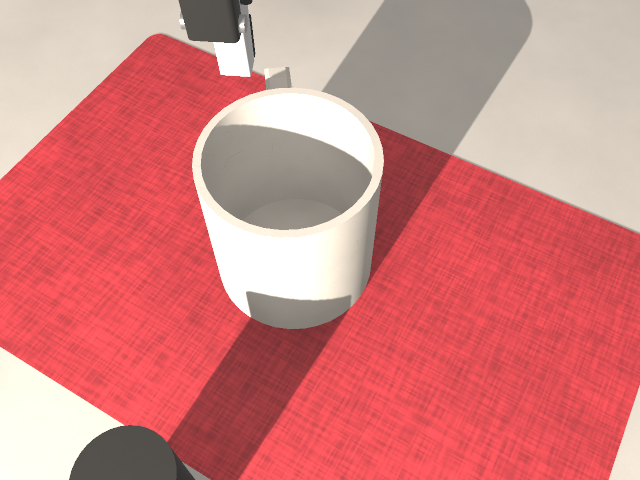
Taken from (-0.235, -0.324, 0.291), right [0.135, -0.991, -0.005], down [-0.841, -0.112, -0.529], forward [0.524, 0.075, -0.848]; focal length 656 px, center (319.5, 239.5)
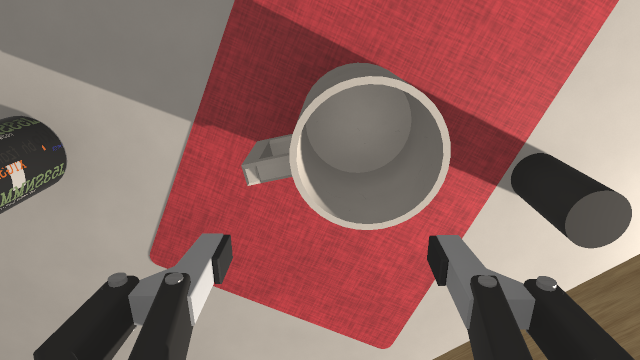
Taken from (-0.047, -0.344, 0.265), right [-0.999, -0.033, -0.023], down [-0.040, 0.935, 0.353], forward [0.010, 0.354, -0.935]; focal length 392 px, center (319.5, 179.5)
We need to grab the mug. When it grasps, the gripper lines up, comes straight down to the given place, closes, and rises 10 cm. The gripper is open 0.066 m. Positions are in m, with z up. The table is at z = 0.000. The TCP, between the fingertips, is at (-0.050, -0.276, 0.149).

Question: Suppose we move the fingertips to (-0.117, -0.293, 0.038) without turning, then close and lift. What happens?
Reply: It's held firmly, and lifts cleanly.
